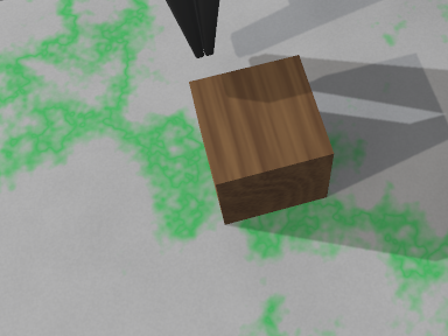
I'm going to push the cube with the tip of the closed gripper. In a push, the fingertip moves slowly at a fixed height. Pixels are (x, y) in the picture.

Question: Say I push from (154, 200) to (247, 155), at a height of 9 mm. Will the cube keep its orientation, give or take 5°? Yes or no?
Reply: Yes
